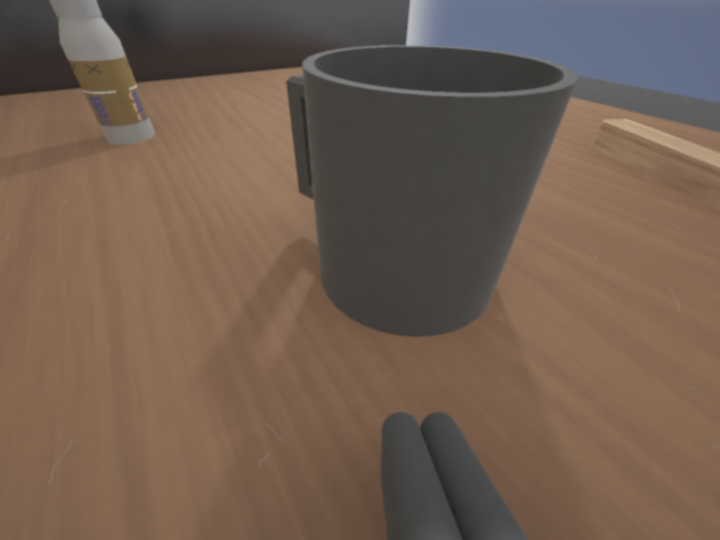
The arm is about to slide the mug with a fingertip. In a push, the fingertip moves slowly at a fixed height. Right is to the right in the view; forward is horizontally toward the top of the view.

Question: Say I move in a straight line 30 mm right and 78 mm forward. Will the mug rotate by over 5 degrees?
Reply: Yes

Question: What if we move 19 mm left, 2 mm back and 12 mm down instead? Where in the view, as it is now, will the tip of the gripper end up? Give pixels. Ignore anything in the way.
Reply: [347, 476]

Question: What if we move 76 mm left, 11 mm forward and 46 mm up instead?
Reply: [64, 303]

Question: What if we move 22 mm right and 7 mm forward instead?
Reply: [489, 425]
